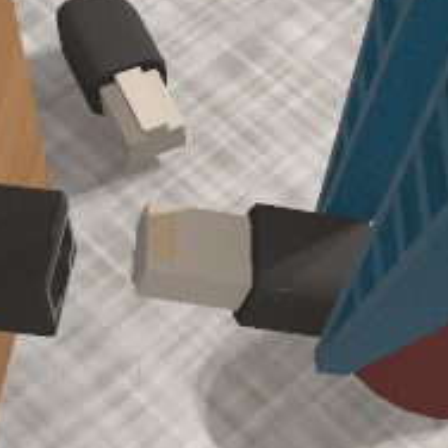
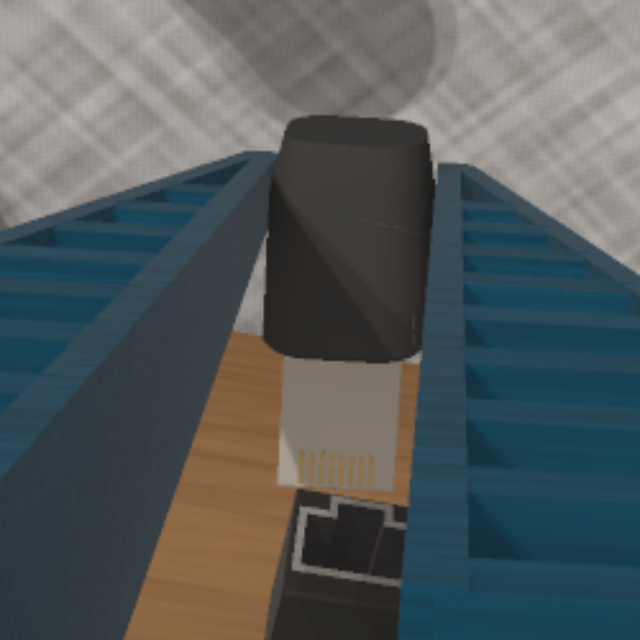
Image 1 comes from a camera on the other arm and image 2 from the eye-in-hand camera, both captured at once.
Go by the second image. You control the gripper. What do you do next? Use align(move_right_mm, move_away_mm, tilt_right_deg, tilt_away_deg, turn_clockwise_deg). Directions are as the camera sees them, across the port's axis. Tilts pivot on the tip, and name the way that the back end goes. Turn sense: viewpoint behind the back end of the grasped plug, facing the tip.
align(4.1, 1.0, 11, -17, -3)
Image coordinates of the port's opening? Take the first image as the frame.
(61, 265)
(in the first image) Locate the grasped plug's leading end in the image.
(140, 247)
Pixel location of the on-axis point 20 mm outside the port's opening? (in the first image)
(205, 283)
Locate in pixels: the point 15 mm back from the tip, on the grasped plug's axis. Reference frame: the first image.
(245, 263)
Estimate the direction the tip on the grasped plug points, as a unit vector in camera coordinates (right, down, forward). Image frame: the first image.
[-0.96, -0.15, -0.25]
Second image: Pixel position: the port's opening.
(358, 547)
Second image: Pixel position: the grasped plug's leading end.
(338, 474)
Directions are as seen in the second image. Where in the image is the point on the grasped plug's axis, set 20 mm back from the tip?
(348, 288)
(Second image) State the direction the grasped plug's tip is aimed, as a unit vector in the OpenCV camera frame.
[-0.07, 0.99, 0.15]
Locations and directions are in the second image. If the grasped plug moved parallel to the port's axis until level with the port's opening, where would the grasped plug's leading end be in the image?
(319, 544)
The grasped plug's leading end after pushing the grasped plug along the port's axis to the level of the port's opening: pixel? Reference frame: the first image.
(67, 238)
